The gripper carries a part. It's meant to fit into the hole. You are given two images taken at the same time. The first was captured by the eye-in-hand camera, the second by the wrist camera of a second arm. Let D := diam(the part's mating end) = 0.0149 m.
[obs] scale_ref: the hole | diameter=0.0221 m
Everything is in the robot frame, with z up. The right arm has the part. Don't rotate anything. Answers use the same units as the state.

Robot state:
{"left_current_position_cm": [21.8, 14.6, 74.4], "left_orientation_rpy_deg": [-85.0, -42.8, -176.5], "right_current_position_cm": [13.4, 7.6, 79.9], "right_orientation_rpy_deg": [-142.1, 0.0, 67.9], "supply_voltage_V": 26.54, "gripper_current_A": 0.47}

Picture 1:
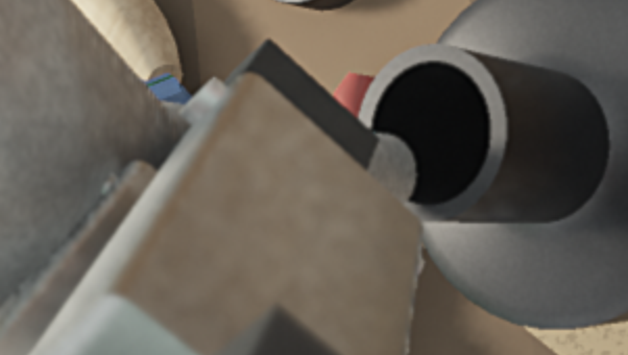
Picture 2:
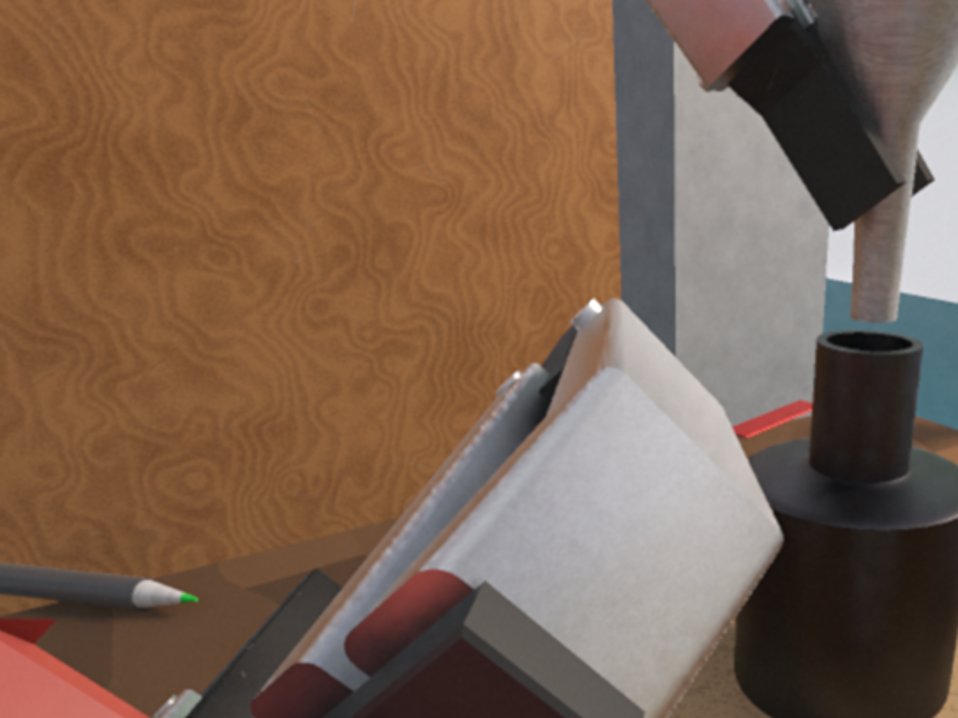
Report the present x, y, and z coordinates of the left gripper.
[21.8, 14.6, 74.4]
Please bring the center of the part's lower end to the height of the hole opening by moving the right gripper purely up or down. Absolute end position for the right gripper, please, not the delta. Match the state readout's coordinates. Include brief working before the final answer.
Now at [13.4, 7.6, 79.9]
Move by [0.0, 0.0, -0.4]
x: 13.4 + 0.0 = 13.4
y: 7.6 + 0.0 = 7.6
z: 79.9 - 0.4 = 79.5
So: [13.4, 7.6, 79.5]
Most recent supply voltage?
26.54 V
